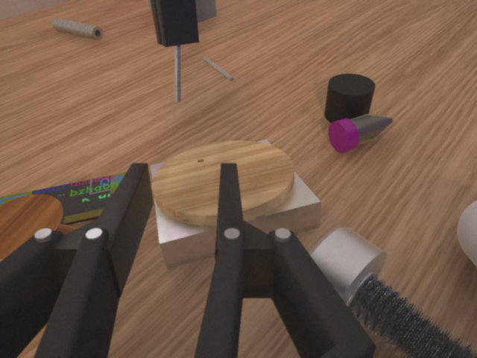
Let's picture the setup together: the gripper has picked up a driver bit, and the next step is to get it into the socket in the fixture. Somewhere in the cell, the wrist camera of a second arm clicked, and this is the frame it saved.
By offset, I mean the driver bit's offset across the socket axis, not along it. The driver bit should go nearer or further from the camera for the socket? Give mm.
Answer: Nearer, 31.9 mm.
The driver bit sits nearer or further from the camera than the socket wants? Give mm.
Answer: Further, 31.9 mm.
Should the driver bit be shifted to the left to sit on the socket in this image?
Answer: No
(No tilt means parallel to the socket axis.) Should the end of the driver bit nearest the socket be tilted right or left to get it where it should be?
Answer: right
